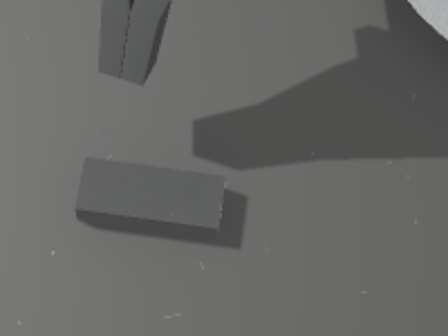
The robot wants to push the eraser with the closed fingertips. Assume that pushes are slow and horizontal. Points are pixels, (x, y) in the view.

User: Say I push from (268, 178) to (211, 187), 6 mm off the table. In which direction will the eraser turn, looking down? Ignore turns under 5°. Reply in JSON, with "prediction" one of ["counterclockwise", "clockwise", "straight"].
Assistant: {"prediction": "straight"}

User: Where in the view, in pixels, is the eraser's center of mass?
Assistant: (150, 198)

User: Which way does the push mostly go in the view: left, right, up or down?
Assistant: left
